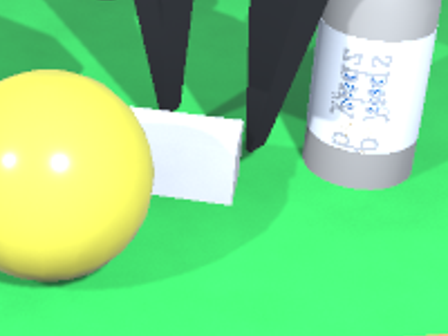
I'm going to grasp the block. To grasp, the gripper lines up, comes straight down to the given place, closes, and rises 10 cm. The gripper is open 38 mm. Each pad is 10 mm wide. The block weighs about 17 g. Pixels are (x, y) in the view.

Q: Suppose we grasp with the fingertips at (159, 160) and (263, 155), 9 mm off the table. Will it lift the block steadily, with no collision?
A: No
